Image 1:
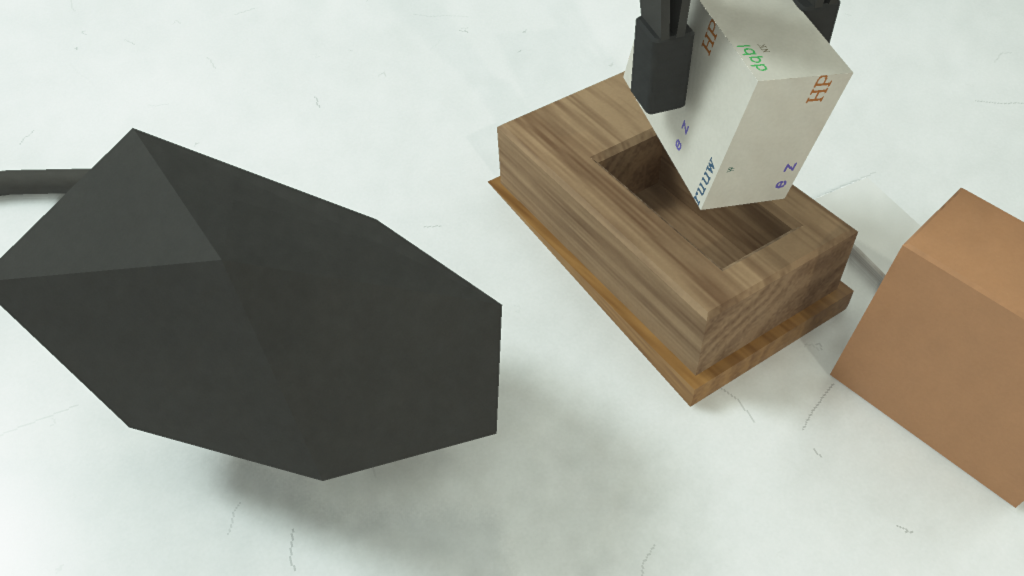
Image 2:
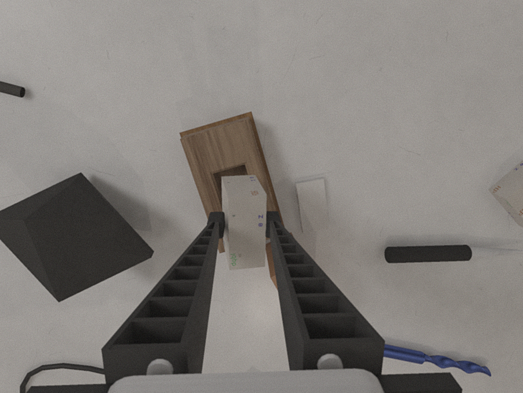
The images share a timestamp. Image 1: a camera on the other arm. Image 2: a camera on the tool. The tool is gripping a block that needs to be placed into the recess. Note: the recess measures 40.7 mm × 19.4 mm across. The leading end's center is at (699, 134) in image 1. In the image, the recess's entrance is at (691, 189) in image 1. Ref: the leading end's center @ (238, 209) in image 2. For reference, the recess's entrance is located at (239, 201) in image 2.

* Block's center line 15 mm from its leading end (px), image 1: (724, 74)
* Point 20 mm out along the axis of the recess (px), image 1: (703, 113)
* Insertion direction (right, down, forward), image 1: [0.04, 0.67, 0.74]
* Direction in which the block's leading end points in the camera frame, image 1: [-0.13, 0.62, 0.77]
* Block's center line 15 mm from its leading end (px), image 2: (242, 220)
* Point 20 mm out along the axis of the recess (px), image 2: (238, 212)
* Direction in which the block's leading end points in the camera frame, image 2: [-0.20, -0.37, 0.91]
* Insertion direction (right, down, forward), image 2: [-0.05, -0.27, 0.96]
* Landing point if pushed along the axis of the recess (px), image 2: (238, 201)
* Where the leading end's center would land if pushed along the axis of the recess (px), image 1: (691, 189)
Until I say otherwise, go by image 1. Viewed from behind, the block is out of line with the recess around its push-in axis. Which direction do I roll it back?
Counterclockwise
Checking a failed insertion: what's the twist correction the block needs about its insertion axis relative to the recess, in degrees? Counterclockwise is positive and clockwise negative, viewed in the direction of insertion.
16°
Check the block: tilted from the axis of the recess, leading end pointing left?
Yes
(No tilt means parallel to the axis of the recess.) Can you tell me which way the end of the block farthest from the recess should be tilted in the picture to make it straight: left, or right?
Left
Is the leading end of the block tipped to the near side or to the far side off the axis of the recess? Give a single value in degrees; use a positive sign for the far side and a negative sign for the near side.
+1
